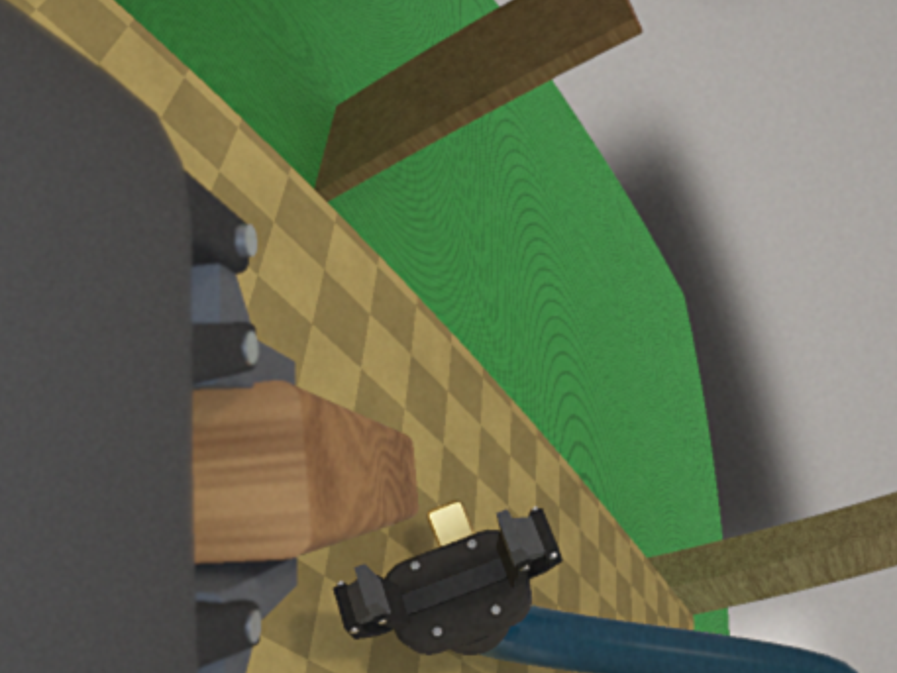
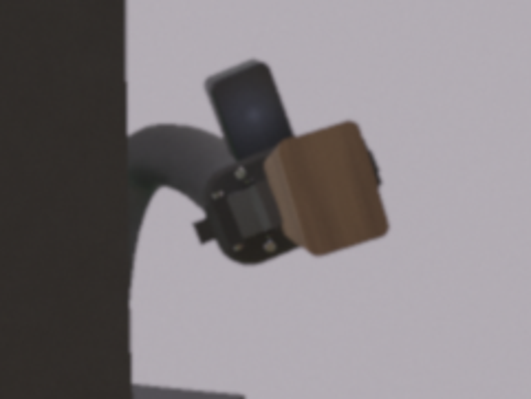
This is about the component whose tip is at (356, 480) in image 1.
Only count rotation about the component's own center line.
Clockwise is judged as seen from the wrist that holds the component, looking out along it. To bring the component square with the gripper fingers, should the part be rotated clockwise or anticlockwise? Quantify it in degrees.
5° clockwise

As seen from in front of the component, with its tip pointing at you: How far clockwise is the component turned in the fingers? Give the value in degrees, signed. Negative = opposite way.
5
